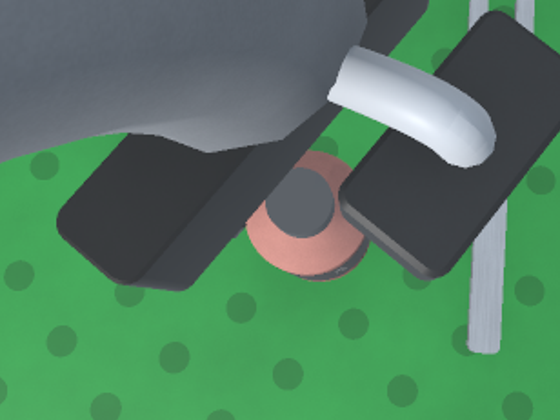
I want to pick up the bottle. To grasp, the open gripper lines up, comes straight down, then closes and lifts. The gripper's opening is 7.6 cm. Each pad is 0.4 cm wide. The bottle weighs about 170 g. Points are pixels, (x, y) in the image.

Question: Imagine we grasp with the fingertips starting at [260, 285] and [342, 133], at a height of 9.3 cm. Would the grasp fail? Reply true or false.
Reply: false
